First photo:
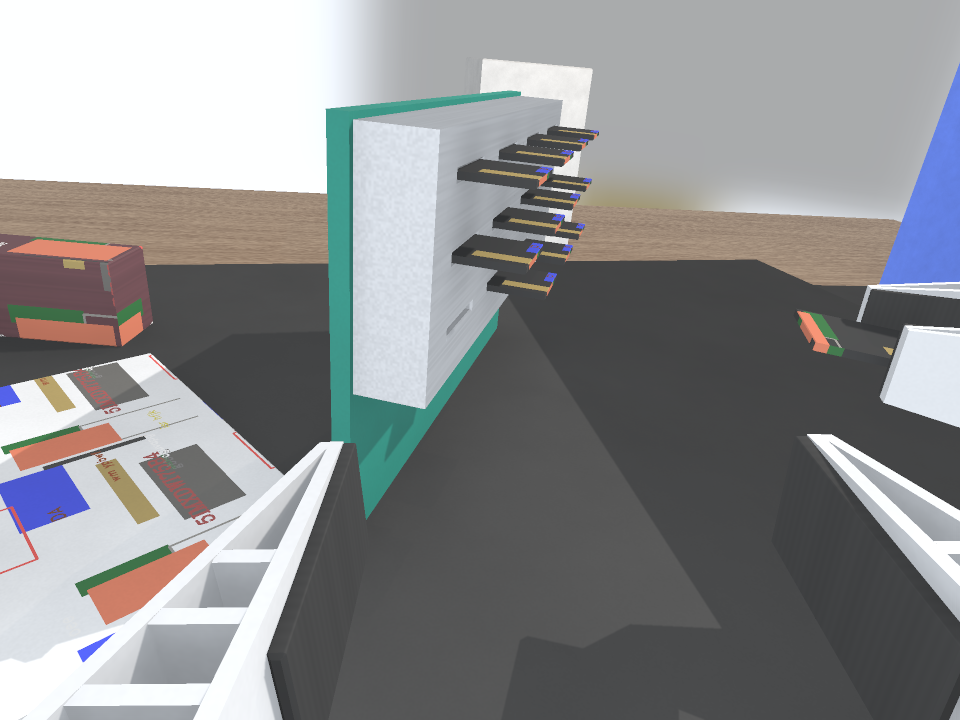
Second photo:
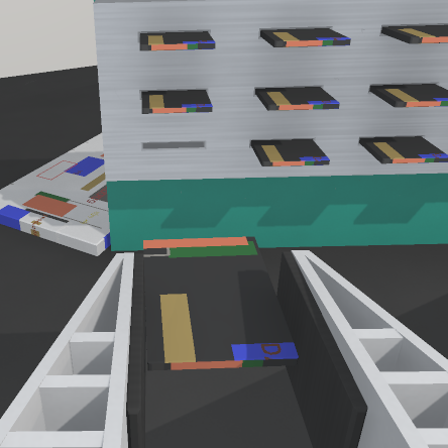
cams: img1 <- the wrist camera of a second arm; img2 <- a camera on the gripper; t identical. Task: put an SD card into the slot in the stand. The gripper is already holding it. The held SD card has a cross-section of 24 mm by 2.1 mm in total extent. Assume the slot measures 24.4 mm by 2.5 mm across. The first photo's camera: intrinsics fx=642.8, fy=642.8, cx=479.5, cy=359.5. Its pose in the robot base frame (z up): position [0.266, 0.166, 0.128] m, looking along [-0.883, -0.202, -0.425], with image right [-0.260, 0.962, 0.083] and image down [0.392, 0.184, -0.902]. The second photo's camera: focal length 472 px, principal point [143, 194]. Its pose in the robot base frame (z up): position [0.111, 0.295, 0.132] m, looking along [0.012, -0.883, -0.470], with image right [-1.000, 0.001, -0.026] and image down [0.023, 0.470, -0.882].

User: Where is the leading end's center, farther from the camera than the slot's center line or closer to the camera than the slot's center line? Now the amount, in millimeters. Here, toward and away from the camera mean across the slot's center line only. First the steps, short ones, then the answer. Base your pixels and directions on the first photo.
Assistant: The first photo: leading end at [803, 328], slot at [460, 319]
The second photo: leading end at [198, 241], slot at [173, 145]
Let g be the gap along the axis, d the offset away from the first photo's camera, and s the offset downward in the first photo
s ≈ -13.0 mm
In the first photo it looks 84.4 mm out along the axis: 0.97 g + 0.24 d + 0.01 s = 84.4
In the second photo it looks 2.3 mm across the axis (right is positive): 0.88 d - 0.47 s = 2.3
Solving: g = 88.2 mm, d = -4.3 mm
Answer: closer, 4.3 mm
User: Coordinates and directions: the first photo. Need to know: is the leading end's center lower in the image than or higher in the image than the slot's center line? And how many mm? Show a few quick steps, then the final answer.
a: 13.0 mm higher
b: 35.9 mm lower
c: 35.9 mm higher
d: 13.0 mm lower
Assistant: Leading end at [803, 328], slot at [460, 319]
Gap along the axis ≈ 88.2 mm
Pushed straight in, it lands at [464, 272]
Its miss has a component of 46.5 px up in the image
Scale that way ≈ 3.58 px/mm
Offset = 46.5 / 3.58 = 13.0 mm
Answer: a
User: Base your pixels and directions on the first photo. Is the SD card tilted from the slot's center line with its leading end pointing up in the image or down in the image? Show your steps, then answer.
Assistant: Leading end at [803, 328]
20 mm back along its center line: [888, 346]
If it were straight, that would be at [891, 342]
The difference has a component of 4.5 px down in the image
At about 4.15 px/mm, that's 4.5 / 4.15 = 1.1 mm
Its back end leans asin(1.1 / 20) = 3° that way, so its leading end points up in the image
Answer: up
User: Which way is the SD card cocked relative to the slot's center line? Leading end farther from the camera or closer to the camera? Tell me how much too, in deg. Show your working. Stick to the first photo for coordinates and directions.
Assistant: Leading end at [803, 328]
20 mm back along its center line: [888, 346]
If it were straight, that would be at [891, 342]
The difference has a component of 1.4 px farther from the camera
At about 1.68 px/mm, that's 1.4 / 1.68 = 0.8 mm
Its back end leans asin(0.8 / 20) = 2° that way, so its leading end points closer to the camera
Answer: closer, 2°
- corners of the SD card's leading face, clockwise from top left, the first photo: [795, 308], [815, 342], [812, 350], [792, 315]
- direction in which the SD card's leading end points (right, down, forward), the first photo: [-0.96, -0.23, 0.16]
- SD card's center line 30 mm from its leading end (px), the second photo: [221, 354]
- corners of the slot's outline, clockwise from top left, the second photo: [142, 143], [204, 142], [204, 148], [142, 149]
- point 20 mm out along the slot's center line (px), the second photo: [176, 167]
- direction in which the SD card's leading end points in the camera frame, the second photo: [-0.02, -0.53, 0.85]
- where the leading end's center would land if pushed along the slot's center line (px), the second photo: [174, 112]
